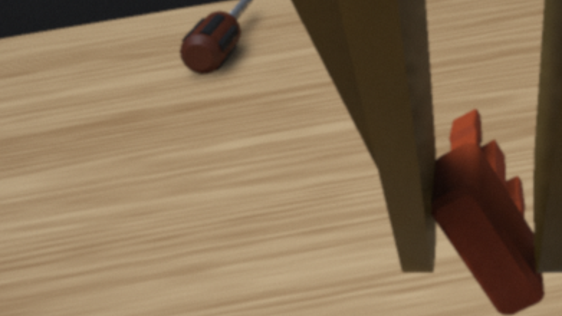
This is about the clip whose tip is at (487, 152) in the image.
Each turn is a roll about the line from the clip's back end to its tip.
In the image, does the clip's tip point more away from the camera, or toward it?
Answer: away
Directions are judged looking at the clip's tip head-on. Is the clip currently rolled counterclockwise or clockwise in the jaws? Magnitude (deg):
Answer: clockwise, 30°
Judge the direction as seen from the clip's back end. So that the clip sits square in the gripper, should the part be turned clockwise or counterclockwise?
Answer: clockwise
